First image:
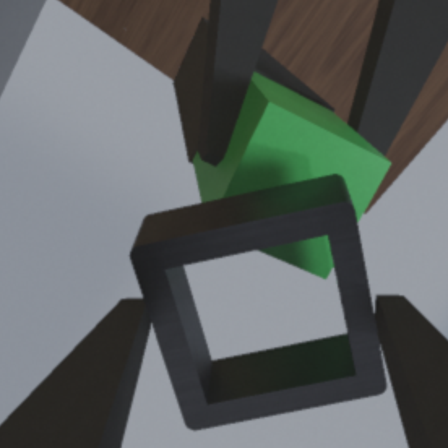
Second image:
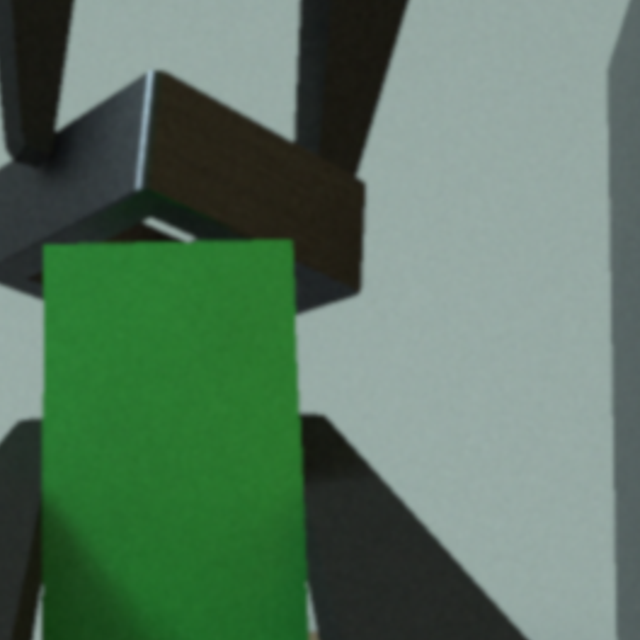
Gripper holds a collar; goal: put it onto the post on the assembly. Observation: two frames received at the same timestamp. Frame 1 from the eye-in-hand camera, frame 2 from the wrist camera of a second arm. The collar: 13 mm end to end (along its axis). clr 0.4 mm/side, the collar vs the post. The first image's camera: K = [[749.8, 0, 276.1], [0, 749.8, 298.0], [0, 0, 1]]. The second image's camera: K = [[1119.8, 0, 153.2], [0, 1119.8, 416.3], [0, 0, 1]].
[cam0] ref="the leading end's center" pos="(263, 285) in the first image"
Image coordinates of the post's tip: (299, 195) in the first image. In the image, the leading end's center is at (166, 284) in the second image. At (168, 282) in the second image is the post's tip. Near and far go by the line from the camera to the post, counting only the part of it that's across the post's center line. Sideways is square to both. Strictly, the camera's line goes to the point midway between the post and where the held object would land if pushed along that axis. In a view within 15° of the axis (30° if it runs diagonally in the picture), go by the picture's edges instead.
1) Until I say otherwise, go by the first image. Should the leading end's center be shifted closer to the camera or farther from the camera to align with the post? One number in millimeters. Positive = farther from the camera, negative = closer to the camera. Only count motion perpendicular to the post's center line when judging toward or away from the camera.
-9.4
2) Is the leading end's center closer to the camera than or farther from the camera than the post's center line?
farther
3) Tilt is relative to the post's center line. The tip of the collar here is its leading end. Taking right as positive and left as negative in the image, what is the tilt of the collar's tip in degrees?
8°
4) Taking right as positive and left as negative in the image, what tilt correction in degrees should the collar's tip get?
-8°
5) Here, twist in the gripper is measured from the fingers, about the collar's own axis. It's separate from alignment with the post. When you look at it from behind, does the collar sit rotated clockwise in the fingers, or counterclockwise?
counterclockwise
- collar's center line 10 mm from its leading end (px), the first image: (264, 314)
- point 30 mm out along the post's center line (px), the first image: (343, 267)
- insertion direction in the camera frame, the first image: [-0.15, -0.41, 0.90]
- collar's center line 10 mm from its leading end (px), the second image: (174, 204)
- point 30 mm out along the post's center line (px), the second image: (163, 8)
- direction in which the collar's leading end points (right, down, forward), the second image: [-0.09, 0.95, -0.28]
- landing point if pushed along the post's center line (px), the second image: (167, 325)
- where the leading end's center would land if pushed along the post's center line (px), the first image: (259, 274)
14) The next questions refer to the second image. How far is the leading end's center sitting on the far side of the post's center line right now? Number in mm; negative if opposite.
14.6
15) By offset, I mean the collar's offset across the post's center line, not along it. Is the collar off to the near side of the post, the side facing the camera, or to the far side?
far
